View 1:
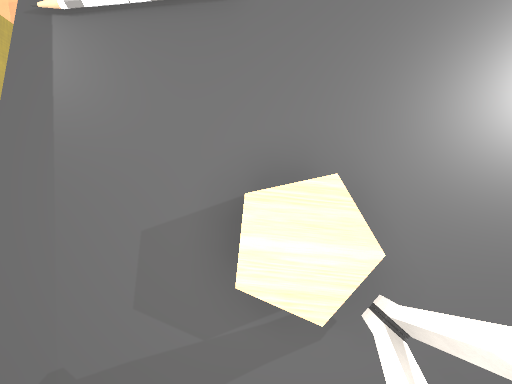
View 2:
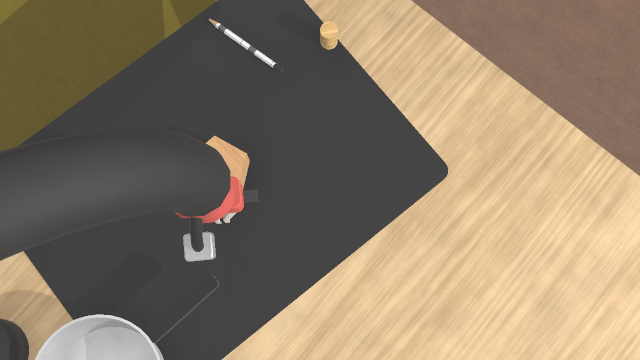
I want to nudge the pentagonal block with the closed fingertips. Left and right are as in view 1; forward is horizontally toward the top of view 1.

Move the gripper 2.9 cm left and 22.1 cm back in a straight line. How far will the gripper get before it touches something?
About 18.8 cm
